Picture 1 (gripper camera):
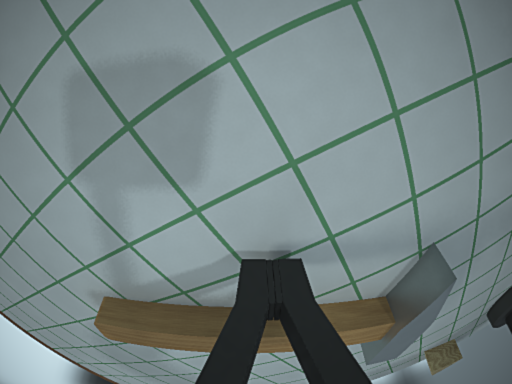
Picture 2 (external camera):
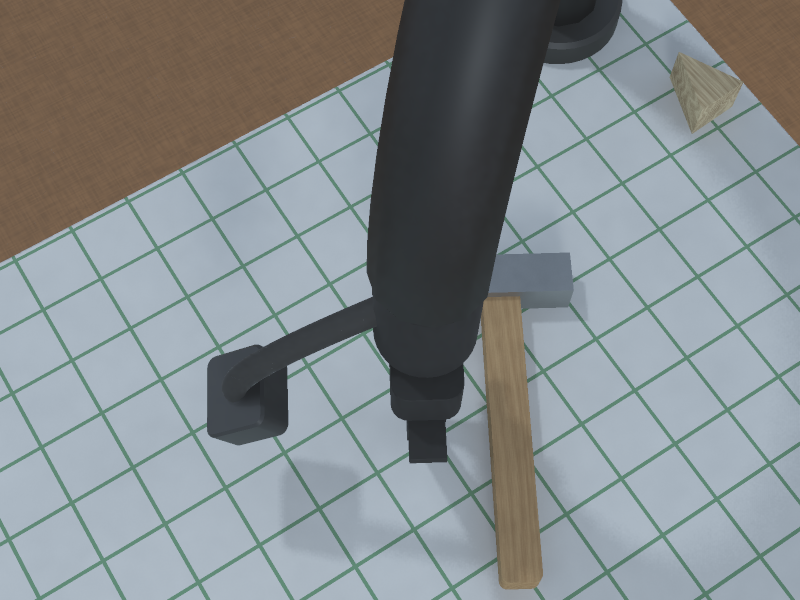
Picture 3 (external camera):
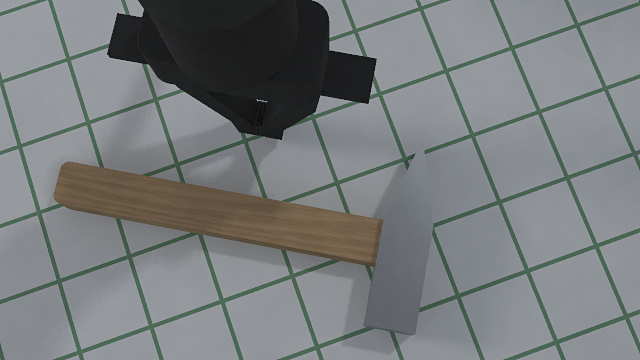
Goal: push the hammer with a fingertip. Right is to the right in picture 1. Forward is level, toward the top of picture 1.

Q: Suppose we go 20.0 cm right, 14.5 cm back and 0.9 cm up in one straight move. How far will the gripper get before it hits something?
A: About 6.3 cm
